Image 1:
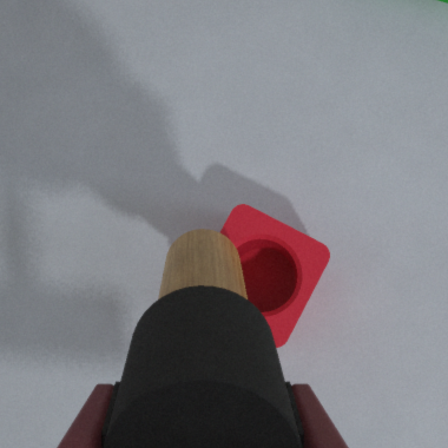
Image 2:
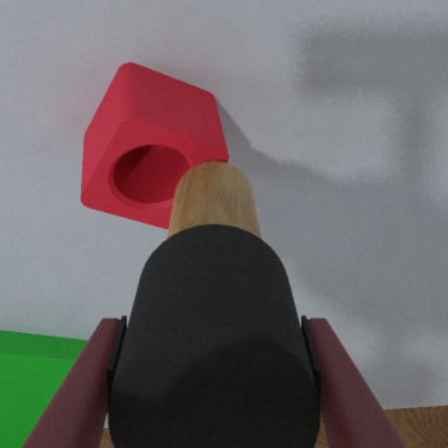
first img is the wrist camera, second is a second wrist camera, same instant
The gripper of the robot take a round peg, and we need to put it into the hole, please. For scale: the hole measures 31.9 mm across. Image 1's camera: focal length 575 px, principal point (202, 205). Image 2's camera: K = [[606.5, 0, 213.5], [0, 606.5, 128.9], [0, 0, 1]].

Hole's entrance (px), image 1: (260, 274)
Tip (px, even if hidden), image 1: (202, 263)
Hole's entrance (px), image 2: (152, 178)
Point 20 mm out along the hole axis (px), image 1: (258, 271)

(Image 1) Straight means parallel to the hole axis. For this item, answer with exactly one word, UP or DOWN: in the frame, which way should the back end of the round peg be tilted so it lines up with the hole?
UP

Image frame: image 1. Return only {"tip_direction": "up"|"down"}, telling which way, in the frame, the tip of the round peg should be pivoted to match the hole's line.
{"tip_direction": "down"}
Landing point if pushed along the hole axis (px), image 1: (205, 265)
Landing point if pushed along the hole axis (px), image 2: (210, 181)
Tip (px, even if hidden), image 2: (214, 197)

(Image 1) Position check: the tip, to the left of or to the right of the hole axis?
Left

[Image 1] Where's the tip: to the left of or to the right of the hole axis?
Left
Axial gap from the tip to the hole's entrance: 9.7 mm
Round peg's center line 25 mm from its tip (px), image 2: (214, 220)
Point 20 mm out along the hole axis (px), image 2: (155, 213)
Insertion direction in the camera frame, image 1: [0.13, 0.18, 0.97]

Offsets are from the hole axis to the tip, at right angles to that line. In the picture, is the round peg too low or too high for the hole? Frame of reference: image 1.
It's too high in the picture.

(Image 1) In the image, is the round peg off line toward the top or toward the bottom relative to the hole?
Toward the top

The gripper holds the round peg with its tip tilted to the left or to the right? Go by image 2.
The tip is tilted to the right.

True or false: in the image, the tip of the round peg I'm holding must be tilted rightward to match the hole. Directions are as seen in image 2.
False

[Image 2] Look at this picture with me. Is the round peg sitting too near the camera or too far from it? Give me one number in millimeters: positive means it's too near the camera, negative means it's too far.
-6.2 mm
